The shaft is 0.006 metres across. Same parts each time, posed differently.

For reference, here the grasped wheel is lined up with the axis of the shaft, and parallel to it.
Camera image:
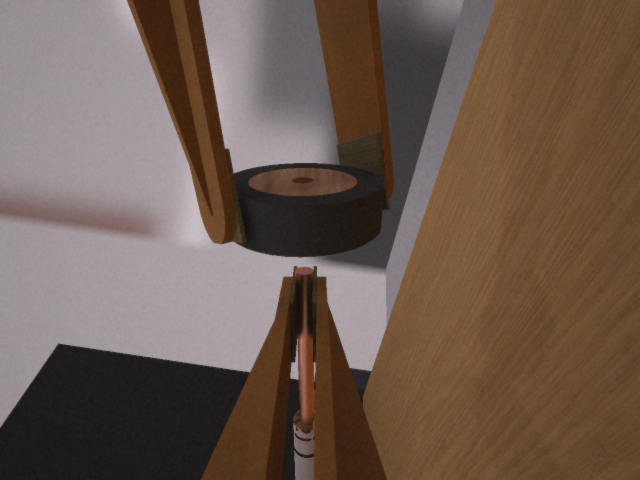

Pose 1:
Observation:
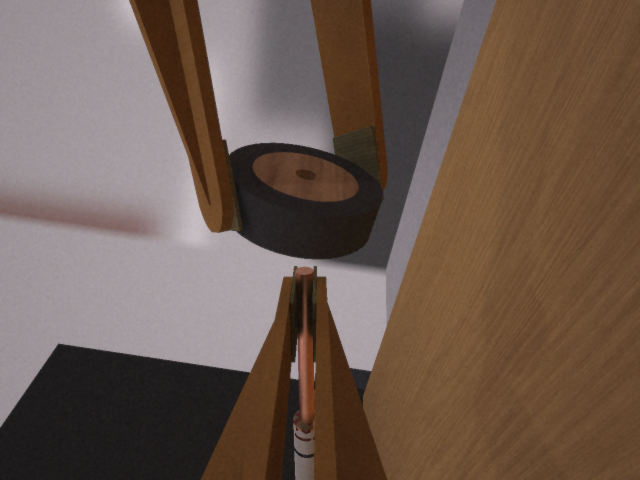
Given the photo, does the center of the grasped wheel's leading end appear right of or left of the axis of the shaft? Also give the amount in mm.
left, 2 mm

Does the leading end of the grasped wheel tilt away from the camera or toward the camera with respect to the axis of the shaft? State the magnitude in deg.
away, 10°

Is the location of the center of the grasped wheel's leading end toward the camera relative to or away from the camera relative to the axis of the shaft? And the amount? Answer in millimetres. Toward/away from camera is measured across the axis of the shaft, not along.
away, 4 mm
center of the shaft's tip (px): (304, 270)
